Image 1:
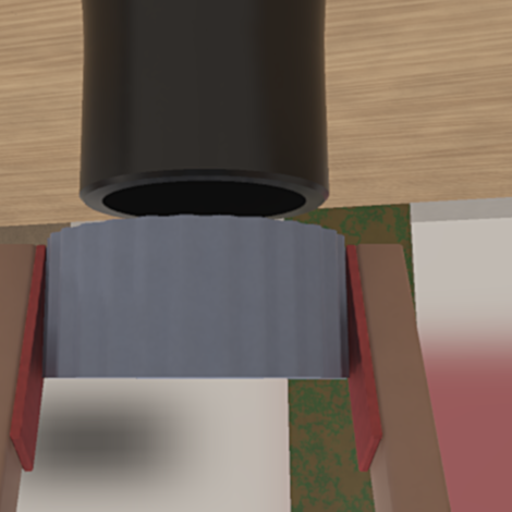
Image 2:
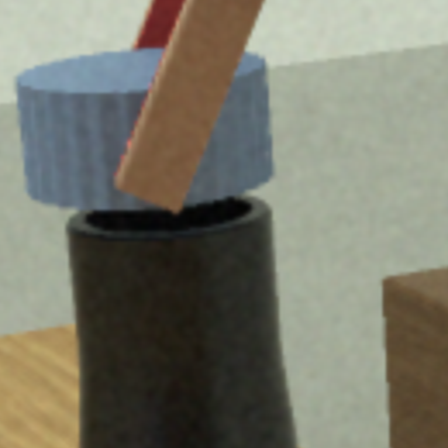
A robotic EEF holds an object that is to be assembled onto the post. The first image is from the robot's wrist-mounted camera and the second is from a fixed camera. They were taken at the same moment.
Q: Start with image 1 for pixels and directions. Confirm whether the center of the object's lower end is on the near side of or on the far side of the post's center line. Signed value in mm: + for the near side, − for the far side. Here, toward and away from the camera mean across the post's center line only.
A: -2.5
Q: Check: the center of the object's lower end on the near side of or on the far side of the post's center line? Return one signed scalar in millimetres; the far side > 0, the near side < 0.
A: 2.5
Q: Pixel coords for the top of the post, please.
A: (204, 203)
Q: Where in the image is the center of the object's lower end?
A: (196, 242)
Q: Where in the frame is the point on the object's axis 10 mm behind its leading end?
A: (196, 315)
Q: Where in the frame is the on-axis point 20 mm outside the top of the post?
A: (204, 351)
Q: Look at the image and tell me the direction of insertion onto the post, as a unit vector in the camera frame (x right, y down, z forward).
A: [0.00, -0.98, 0.22]
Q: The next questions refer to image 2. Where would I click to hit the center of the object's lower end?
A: (150, 182)
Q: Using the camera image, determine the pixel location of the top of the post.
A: (168, 213)
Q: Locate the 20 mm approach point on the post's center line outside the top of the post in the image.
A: (158, 90)
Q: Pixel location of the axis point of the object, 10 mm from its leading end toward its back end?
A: (145, 121)
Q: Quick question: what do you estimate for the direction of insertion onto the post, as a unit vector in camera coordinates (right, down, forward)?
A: [0.06, 0.92, 0.40]
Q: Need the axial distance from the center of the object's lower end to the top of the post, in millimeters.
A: 5.1 mm
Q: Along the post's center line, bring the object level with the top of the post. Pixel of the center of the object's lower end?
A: (153, 212)
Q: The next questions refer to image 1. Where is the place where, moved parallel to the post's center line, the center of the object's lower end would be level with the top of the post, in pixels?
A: (196, 206)
